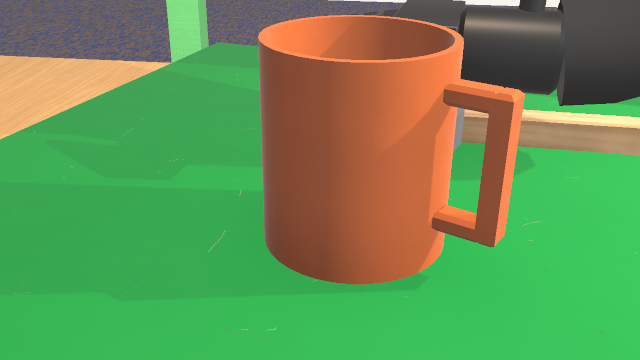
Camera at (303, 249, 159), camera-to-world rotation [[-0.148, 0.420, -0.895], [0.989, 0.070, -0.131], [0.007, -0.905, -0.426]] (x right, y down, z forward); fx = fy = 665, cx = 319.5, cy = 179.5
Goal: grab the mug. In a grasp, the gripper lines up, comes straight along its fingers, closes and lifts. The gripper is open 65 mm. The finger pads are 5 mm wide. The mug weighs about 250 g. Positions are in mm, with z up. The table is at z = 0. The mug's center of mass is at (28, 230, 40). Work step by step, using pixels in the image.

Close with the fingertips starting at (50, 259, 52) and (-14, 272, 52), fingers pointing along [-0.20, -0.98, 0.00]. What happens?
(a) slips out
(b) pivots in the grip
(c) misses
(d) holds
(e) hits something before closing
Open fingertips: (434, 159) and (460, 109)
Their height above the table: 52 mm
Way in: a finger hits the mug at (508, 164).
Answer: e
